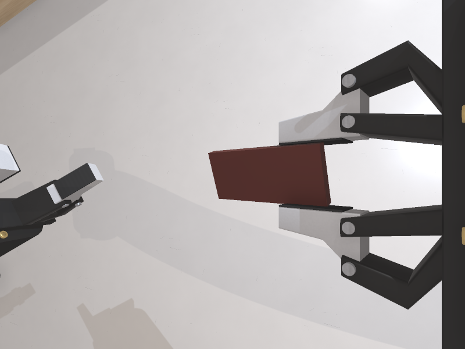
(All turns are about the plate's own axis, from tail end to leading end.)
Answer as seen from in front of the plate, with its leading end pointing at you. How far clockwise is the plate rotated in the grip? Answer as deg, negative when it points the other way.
18
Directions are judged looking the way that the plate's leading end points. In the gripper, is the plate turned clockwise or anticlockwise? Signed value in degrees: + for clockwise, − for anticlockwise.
-18
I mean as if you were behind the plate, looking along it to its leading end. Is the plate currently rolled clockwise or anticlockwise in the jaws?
anticlockwise
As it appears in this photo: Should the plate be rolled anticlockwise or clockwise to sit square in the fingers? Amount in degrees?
18 deg clockwise
